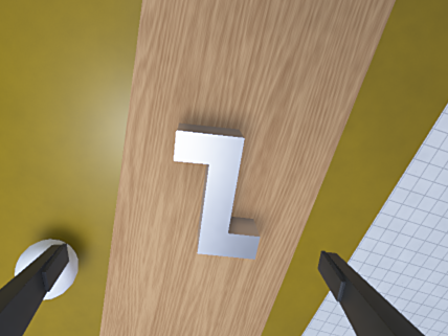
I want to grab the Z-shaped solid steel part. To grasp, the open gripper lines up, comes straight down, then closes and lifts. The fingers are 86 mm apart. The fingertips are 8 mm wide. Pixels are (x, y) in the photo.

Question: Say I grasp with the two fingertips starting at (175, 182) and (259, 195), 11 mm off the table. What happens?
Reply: It's held firmly, and lifts cleanly.
